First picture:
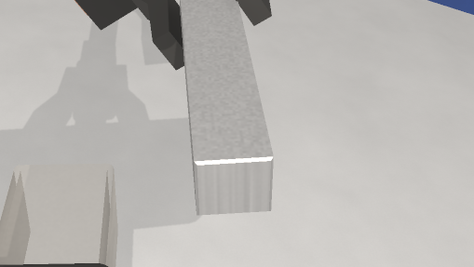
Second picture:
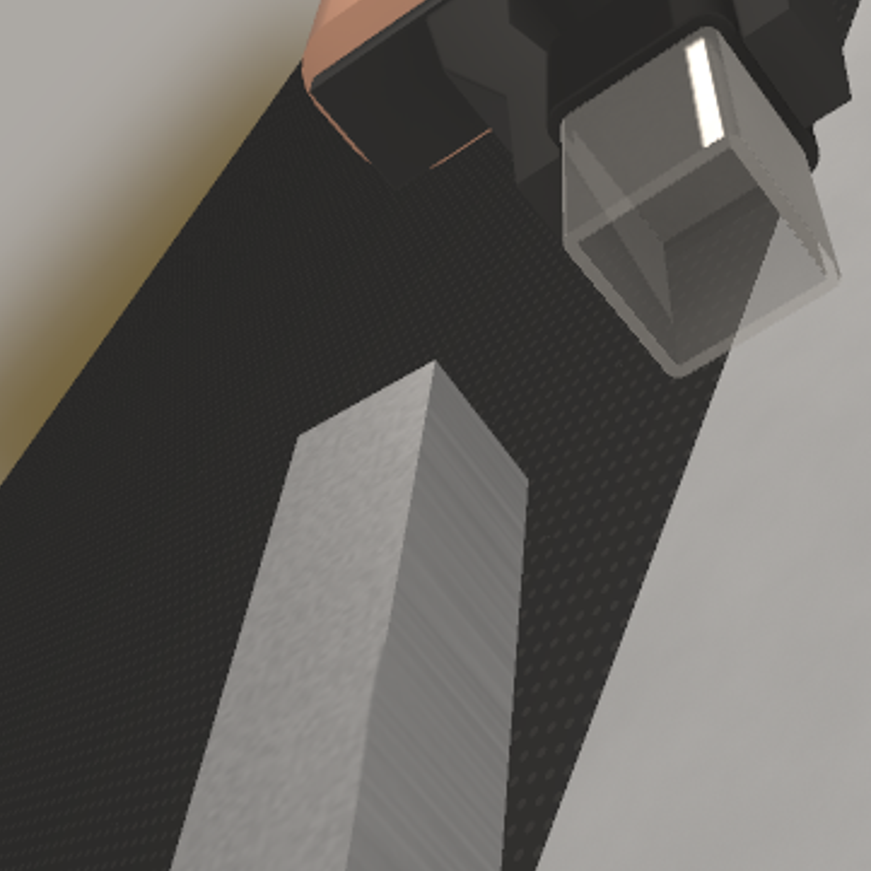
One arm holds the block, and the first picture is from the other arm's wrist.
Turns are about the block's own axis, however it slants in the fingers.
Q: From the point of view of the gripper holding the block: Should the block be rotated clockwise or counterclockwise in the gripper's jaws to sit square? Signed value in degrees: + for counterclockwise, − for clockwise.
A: -31
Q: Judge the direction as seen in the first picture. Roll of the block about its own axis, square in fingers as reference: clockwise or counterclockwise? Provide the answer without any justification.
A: clockwise
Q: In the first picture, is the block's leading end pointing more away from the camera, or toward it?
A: toward
